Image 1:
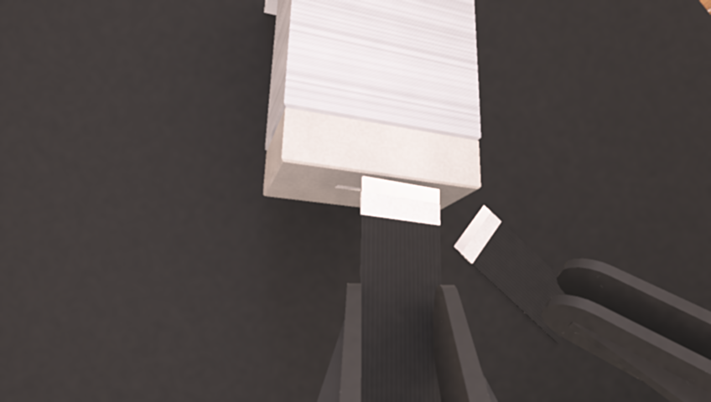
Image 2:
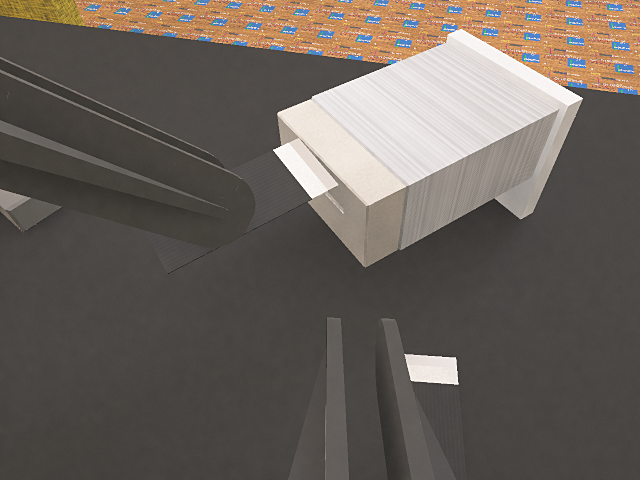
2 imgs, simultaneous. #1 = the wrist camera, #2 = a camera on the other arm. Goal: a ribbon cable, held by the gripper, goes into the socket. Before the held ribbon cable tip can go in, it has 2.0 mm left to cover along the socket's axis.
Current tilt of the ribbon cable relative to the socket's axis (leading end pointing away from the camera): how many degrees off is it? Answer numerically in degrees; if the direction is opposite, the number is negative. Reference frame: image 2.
0
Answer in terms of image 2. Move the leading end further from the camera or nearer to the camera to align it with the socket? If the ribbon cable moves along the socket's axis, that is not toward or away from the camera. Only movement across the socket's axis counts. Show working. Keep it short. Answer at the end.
Image 2: leading end at (318, 161), socket at (323, 189)
Image 1: leading end at (401, 183), socket at (377, 191)
Let g be the gap along the axis, d the offset away from image 2's camera, and s the offset downward in image 2
s ≈ -9.3 mm
In image 2 it looks -2.4 mm out along the axis: 0.93 g + 0.36 d + 0.01 s = -2.4
In image 1 it looks 6.2 mm across the axis (right is positive): -0.89 d + 0.45 s = 6.2
Solving: g = 2.0 mm, d = -11.7 mm
Answer: Further
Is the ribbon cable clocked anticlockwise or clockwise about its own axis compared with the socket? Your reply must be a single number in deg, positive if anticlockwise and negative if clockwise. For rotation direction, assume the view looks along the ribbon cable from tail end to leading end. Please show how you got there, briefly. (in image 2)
Across its leading end, its midline runs from (299, 139) to (338, 185)
Matched to the socket, that would run from (299, 142) to (338, 181)
So it's rolled about 8° clockwise
Answer: -8
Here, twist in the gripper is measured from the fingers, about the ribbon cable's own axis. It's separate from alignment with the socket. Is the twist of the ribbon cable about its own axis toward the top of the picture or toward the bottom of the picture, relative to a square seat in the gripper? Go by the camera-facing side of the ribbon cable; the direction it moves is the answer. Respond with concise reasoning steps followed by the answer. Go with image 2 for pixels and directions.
Across its leading end, its midline runs from (299, 139) to (338, 185)
Square in the fingers, that would run from (301, 152) to (336, 171)
So it's rolled about 26° toward the bottom of the picture
Answer: Down
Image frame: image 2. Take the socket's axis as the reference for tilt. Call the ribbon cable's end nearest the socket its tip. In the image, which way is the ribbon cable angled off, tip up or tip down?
Tip up
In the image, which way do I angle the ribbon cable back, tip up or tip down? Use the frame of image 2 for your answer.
Tip down
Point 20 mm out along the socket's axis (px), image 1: (376, 259)
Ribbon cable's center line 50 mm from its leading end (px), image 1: (402, 383)
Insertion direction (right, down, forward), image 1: [0.03, -0.96, 0.29]
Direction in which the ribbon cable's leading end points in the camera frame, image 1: [0.02, -0.96, 0.27]
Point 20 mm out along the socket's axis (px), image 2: (273, 213)
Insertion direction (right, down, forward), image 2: [0.84, -0.43, 0.31]
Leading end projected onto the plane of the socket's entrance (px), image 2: (323, 159)
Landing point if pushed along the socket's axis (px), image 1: (401, 176)
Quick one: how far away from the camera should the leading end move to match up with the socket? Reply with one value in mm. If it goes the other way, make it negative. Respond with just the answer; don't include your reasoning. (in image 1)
+13.4
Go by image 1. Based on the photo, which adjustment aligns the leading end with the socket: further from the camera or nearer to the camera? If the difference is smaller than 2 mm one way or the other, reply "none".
Further
